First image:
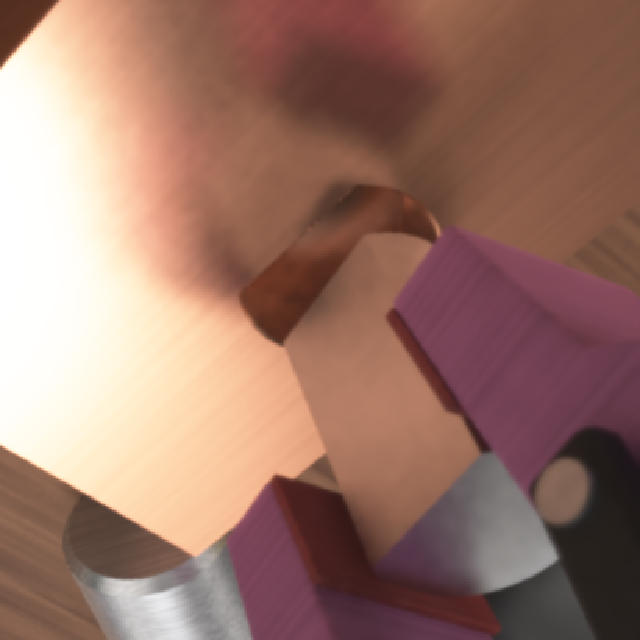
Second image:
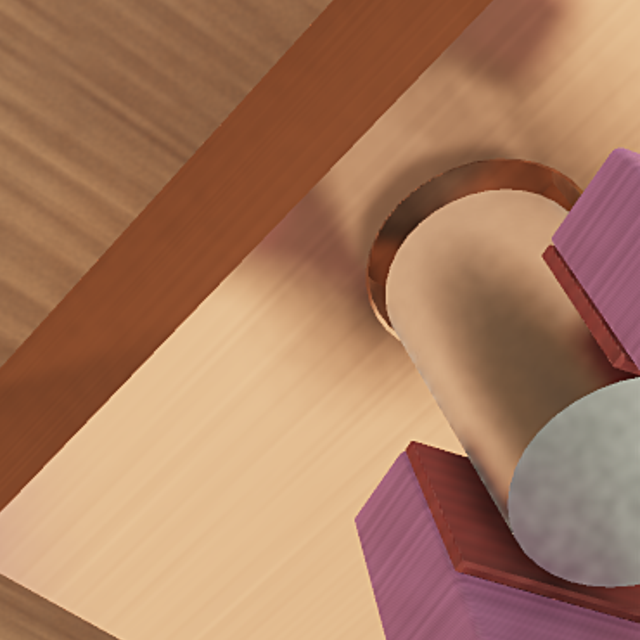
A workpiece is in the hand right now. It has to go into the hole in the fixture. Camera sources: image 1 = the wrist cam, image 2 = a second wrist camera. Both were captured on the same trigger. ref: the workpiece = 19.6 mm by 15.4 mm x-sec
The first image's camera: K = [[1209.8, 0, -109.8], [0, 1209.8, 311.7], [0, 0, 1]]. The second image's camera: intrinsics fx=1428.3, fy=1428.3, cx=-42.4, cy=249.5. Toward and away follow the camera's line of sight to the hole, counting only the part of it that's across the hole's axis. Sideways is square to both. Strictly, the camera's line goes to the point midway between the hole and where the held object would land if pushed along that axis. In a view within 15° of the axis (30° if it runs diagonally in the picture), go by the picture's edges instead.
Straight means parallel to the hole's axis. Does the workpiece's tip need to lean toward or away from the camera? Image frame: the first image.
It needs to lean away from the camera.
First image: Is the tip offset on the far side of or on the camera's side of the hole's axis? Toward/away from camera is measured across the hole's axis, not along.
Far side
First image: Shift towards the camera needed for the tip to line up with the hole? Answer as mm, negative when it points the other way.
1.5
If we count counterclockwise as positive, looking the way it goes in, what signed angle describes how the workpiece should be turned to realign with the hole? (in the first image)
-16°
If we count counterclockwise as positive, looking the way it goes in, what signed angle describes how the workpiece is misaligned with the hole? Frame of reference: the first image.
16°
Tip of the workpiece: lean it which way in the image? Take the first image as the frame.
Left
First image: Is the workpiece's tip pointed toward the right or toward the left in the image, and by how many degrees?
Toward the right, 2°
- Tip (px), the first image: [365, 305]
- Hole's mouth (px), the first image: [339, 272]
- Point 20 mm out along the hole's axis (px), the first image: [401, 381]
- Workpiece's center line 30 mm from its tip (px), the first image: [465, 506]
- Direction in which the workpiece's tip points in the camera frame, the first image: [0.00, -0.62, 0.78]
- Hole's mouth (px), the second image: [482, 262]
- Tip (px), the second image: [487, 282]
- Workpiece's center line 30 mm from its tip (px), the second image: [623, 464]
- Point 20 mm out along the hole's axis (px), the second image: [557, 378]
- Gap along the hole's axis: 5.3 mm
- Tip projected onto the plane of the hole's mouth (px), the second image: [470, 254]
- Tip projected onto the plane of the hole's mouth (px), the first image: [350, 279]
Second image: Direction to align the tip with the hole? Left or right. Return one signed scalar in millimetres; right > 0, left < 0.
0.6
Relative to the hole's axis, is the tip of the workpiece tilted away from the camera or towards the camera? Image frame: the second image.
Away
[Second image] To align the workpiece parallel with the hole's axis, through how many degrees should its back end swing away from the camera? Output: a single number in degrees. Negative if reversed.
3
